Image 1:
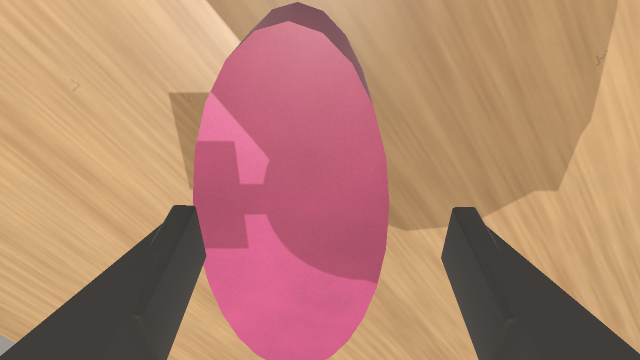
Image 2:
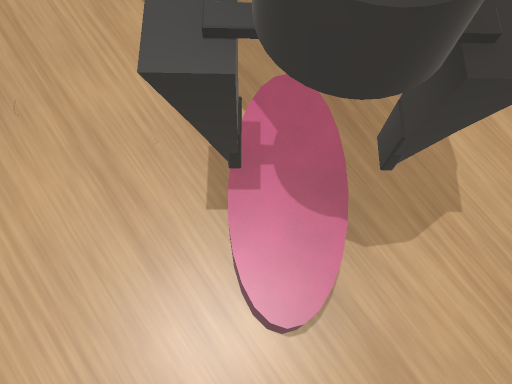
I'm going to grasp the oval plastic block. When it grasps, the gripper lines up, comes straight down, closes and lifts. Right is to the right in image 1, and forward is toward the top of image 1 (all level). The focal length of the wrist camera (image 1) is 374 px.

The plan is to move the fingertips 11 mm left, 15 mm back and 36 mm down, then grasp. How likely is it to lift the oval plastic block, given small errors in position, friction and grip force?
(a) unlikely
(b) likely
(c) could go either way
b
